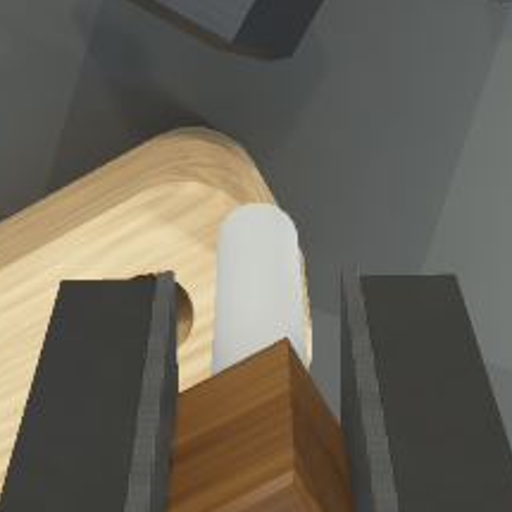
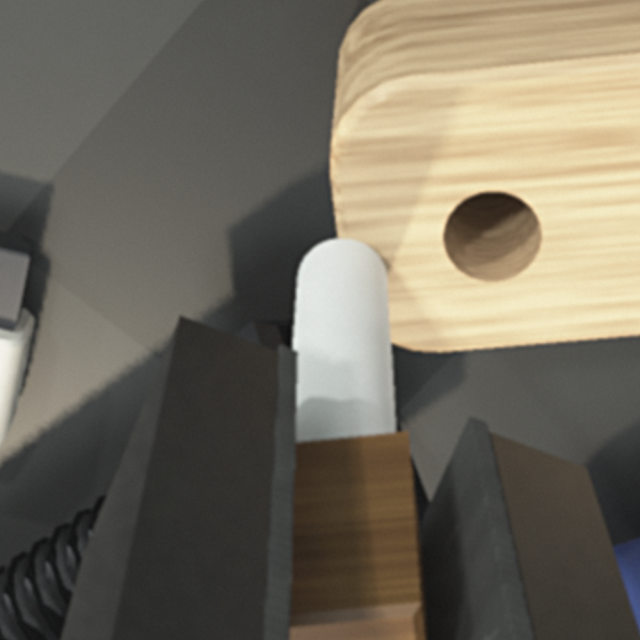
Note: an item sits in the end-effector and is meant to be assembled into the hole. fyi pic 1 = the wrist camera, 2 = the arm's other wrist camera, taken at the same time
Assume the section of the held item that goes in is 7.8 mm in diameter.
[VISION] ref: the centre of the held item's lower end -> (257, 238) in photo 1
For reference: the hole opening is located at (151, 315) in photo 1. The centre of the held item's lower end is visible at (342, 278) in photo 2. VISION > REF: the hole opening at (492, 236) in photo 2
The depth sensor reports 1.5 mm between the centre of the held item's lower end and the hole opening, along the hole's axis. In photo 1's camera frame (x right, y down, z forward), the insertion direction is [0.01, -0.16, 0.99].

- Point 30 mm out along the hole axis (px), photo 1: (129, 428)
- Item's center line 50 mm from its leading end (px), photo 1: (261, 474)
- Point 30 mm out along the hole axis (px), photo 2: (513, 399)
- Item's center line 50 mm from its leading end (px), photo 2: (340, 571)
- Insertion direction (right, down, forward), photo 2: [0.04, -0.34, 0.94]
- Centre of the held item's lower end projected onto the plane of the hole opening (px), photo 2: (343, 271)
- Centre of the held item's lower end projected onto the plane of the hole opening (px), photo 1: (257, 234)
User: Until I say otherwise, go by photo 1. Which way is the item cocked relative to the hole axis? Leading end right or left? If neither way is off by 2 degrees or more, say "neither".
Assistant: neither
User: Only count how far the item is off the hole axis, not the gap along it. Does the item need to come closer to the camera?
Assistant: No.
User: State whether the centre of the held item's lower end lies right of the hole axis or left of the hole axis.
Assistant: Right
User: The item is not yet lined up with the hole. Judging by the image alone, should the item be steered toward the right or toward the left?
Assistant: Toward the left
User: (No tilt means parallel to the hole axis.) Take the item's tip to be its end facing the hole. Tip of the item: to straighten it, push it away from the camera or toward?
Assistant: Away
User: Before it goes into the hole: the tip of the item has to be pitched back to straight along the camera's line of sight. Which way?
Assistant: Away from the lens
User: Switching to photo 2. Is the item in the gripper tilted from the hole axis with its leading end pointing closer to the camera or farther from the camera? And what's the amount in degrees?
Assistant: Farther, 3 degrees
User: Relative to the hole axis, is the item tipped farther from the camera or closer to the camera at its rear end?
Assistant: Closer
